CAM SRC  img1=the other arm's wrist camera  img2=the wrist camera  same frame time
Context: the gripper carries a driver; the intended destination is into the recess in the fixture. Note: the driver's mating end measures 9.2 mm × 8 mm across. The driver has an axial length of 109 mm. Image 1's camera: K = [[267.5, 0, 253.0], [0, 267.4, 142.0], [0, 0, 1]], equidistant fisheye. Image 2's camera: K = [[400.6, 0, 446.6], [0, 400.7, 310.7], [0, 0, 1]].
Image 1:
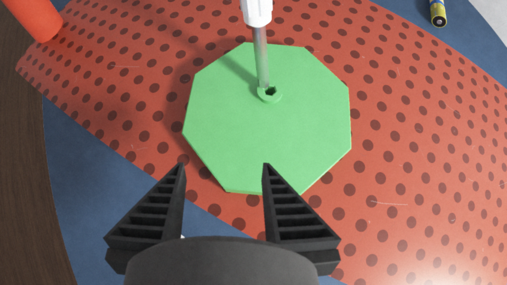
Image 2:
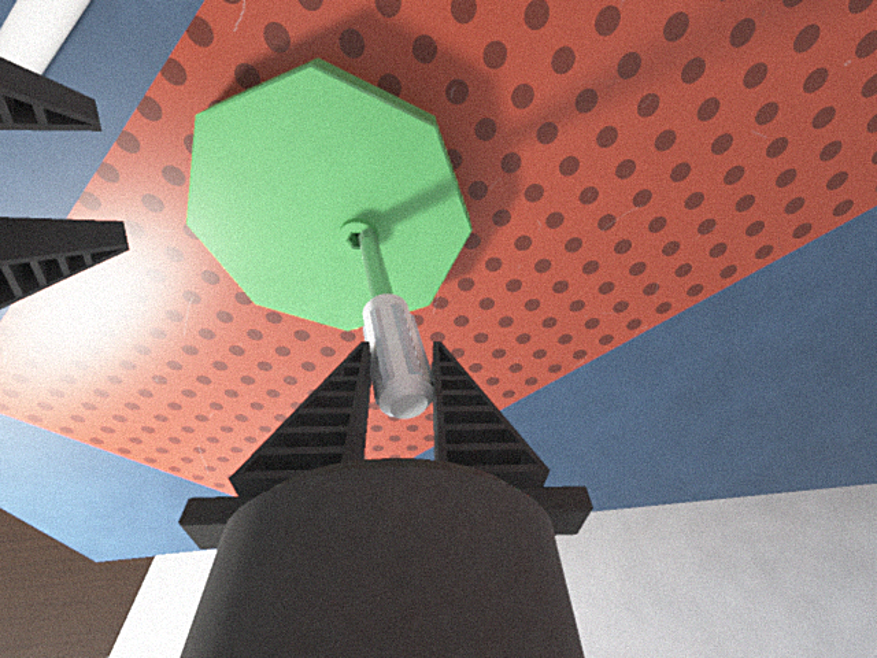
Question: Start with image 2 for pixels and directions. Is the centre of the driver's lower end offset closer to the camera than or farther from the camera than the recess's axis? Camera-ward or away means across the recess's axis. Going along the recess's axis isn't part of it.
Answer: Closer
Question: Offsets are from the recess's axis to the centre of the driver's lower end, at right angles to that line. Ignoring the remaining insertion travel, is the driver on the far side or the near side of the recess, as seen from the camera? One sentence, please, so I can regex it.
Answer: It is on the near side.
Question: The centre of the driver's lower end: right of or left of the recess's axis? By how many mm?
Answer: 4 mm right
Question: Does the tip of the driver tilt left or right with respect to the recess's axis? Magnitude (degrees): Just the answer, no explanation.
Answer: 11° left
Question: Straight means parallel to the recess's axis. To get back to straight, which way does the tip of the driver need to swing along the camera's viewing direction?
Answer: Toward the camera
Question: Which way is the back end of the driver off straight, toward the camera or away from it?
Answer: Toward the camera, by 4°.
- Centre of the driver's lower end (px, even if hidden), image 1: (263, 85)
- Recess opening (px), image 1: (269, 89)
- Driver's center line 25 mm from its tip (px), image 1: (261, 62)
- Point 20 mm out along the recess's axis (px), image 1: (271, 76)
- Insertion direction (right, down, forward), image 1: [0.01, 0.33, 0.95]
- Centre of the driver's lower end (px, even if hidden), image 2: (367, 235)
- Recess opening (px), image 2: (358, 240)
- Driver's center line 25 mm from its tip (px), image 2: (373, 261)
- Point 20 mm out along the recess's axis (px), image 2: (353, 262)
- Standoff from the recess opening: 1 mm
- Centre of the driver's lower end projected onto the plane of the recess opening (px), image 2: (367, 234)
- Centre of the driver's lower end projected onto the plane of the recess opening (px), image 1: (263, 85)
